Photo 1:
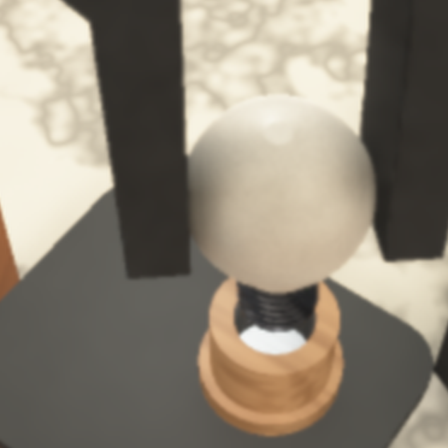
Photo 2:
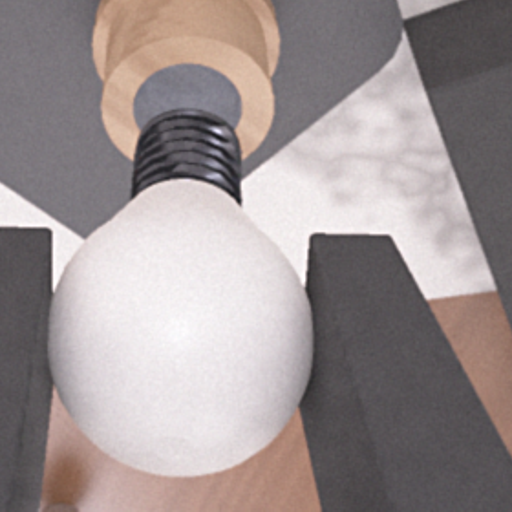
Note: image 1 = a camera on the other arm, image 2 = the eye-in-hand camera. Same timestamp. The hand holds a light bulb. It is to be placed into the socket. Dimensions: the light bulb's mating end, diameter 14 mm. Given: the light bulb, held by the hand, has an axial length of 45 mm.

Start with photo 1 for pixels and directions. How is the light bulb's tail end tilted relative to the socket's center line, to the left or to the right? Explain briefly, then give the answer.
Leading end at [277, 298]
30 mm back along its center line: [278, 196]
If it were straight, that would be at [286, 188]
The difference has a component of 7.3 px to the left
At about 6.8 px/mm, that's 7.3 / 6.8 = 1.1 mm
Its tail end leans asin(1.1 / 30) = 2° that way, so its leading end points to the right
So: left
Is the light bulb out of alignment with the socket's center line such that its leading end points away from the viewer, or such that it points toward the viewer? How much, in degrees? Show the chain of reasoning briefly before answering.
If it were straight, the light bulb would be seen about 33° from end-on
It's seen about 30° from end-on
Its tail end leans 33 - 30 = 3° toward the viewer, so its leading end points away from the viewer
So: 3 degrees away
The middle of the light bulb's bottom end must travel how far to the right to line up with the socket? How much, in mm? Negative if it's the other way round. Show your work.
Leading end at [277, 298], socket at [274, 317]
Gap along the axis ≈ 7.3 mm
Pushed straight in, it lands at [275, 321]
Its miss has a component of 1.2 px to the right
Scale that way ≈ 5.7 px/mm
Offset = 1.2 / 5.7 = 0.2 mm
So: -0.2
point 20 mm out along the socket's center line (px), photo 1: [280, 251]
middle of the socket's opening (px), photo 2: [187, 109]
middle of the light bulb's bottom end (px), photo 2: [188, 147]
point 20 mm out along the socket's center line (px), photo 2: [190, 207]
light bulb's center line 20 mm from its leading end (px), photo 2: [182, 260]
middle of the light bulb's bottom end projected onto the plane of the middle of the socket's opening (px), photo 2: [187, 114]
